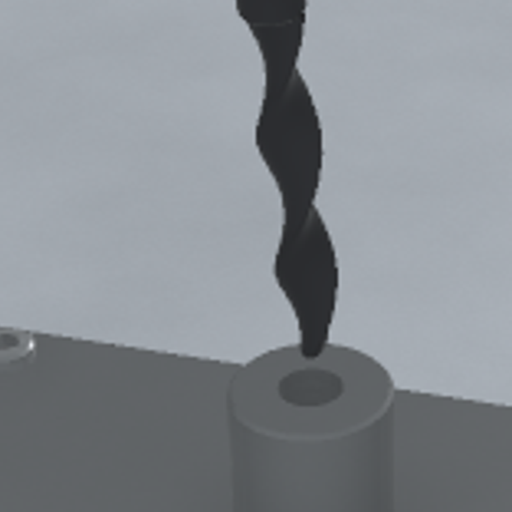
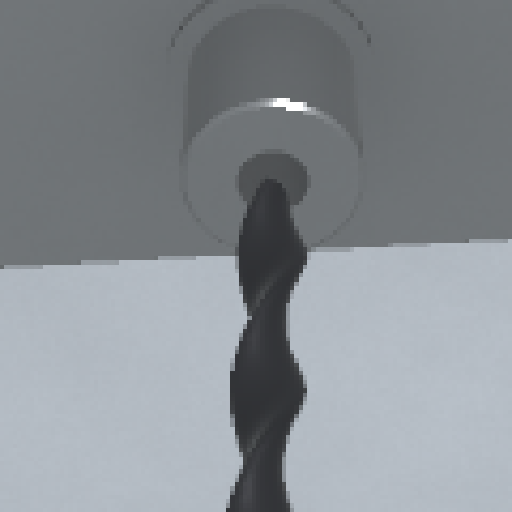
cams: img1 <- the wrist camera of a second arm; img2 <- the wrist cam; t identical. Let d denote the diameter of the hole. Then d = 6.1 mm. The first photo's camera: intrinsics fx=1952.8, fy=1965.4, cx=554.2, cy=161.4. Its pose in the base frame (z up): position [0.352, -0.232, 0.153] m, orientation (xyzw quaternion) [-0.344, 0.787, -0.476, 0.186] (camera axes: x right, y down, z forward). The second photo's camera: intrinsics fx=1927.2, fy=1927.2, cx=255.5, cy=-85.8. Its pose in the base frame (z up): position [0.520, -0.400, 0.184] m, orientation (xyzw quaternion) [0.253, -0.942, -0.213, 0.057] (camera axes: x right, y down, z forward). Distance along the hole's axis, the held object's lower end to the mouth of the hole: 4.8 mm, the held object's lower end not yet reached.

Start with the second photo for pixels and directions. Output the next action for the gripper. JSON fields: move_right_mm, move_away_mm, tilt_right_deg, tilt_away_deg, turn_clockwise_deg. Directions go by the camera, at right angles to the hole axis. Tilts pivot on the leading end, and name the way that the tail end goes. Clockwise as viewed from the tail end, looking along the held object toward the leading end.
{"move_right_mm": -0.1, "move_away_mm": 1.0, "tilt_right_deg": 2, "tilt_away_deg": -7, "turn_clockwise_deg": 0}
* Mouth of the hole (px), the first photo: [310, 387]
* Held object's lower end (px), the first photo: [314, 339]
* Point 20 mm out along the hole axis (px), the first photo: [305, 200]
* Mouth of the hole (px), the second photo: [272, 181]
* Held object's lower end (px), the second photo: [274, 204]
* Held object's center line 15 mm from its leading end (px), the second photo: [270, 336]
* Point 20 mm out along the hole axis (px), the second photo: [275, 330]
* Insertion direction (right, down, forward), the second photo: [0.00, -0.43, 0.90]
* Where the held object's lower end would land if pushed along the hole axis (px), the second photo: [274, 172]
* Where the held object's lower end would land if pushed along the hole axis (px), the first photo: [315, 381]
